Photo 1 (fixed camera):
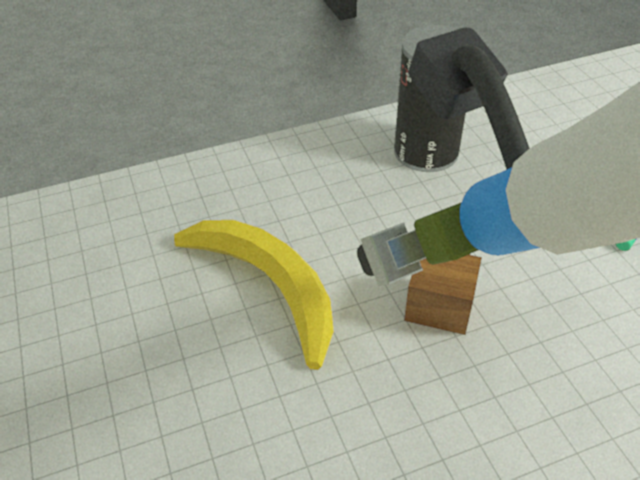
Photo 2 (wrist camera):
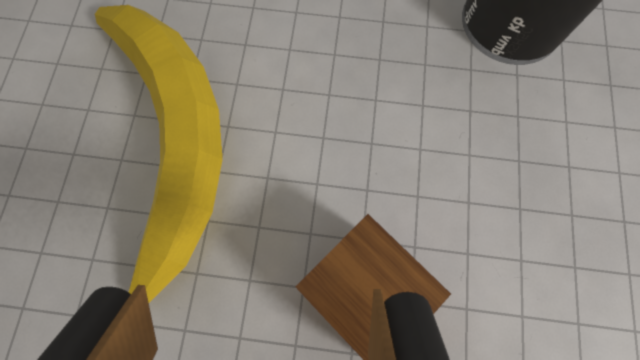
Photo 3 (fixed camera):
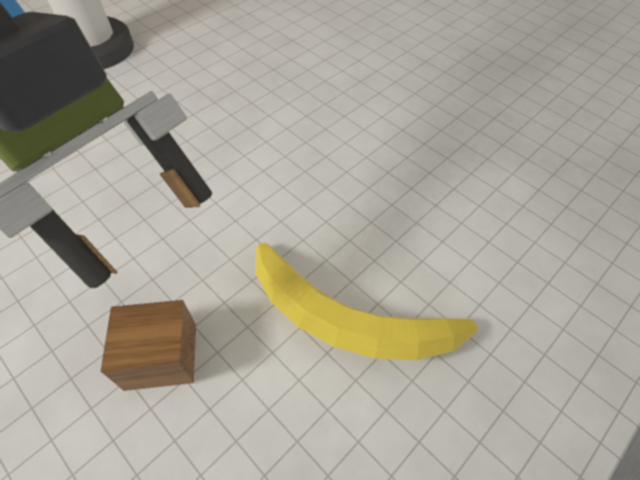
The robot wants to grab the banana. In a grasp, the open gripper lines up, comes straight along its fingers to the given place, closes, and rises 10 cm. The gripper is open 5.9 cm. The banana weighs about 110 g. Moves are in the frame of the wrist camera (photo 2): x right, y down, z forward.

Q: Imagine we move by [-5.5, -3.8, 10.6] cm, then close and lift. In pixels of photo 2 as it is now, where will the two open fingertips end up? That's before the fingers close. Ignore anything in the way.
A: [135, 179] and [243, 180]

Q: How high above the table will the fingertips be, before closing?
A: 1.3 cm

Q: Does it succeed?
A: Yes

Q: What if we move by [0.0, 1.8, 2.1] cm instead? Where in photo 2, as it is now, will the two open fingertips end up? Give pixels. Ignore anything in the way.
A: [180, 350] and [361, 353]

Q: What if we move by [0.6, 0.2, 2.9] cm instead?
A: [205, 291] and [375, 294]
